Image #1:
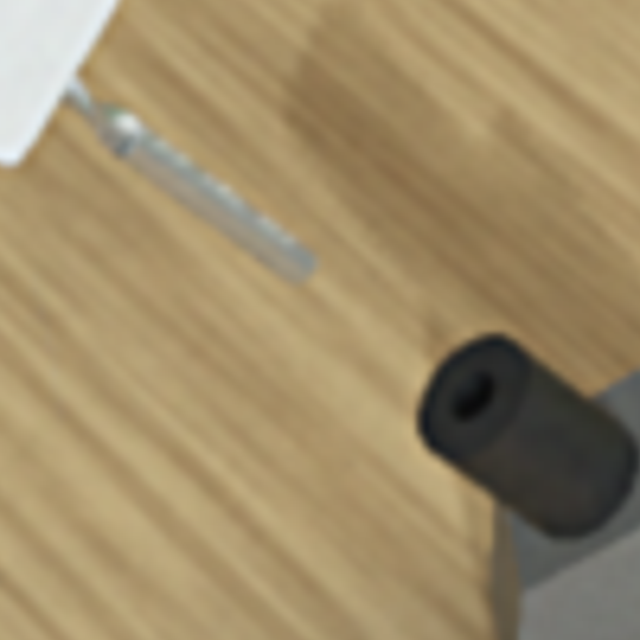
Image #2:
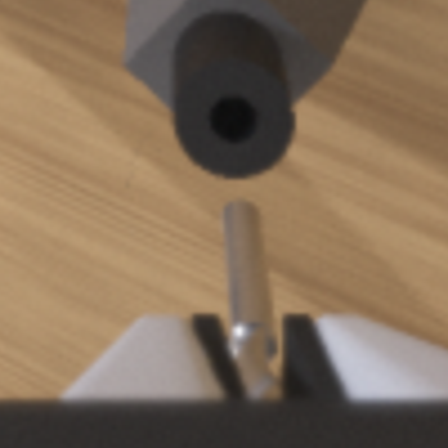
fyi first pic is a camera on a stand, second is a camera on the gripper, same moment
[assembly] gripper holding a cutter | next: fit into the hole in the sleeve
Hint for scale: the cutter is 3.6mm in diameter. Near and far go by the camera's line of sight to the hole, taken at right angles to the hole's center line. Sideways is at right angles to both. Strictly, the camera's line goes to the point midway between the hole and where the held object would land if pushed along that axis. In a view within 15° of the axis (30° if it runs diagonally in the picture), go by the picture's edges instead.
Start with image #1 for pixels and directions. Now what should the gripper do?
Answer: It's lined up and straight, so push it straight in.
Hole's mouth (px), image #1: (472, 396)
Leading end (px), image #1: (304, 269)
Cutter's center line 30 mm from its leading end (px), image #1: (69, 95)
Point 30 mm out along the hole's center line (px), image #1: (258, 236)
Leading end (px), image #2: (241, 217)
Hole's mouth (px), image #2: (233, 119)
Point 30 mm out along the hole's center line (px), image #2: (247, 246)
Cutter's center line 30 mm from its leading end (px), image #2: (259, 393)
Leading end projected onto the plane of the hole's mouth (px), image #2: (231, 119)
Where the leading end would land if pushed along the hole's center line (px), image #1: (474, 397)
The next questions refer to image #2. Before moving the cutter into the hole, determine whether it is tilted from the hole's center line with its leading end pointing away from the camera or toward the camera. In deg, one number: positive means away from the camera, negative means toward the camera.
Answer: 0.1
